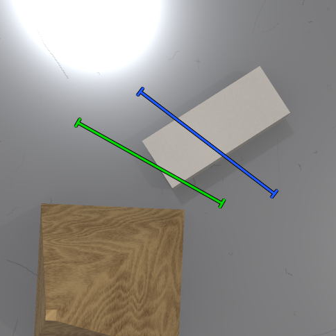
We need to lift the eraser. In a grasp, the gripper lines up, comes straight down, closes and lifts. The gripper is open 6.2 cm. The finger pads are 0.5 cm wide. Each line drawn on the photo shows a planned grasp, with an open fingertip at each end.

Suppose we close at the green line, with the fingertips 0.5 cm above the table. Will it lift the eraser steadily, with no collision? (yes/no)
no
